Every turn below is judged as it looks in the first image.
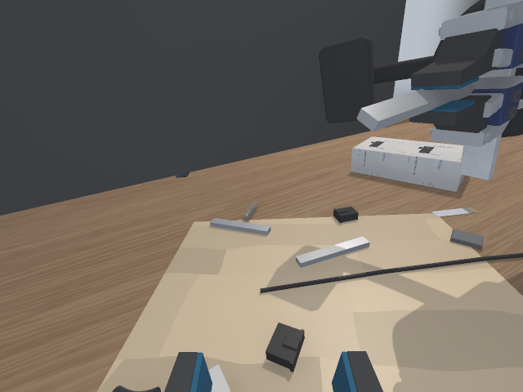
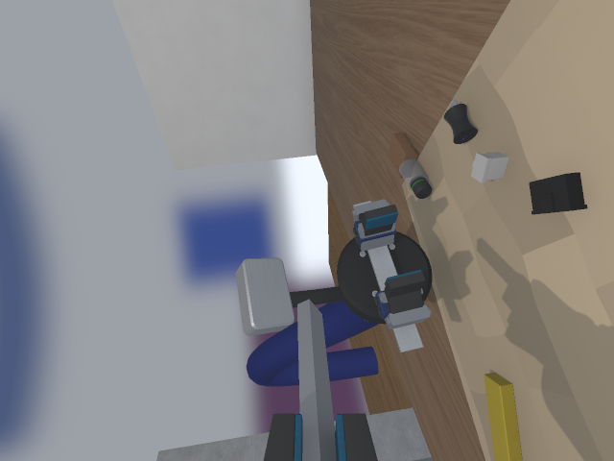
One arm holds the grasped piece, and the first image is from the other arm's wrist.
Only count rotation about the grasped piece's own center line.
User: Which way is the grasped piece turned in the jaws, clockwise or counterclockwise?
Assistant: Clockwise
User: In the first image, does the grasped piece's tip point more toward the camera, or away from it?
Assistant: Toward
